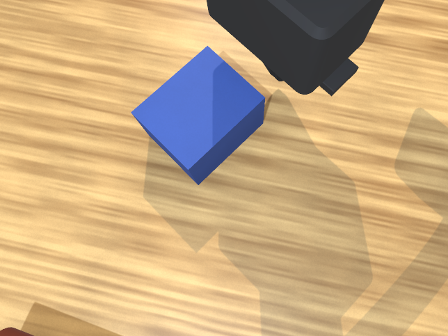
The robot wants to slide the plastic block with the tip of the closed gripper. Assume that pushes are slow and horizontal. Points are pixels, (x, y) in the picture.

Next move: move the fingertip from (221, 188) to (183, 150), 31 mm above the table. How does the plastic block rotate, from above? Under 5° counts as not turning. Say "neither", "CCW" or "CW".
CW
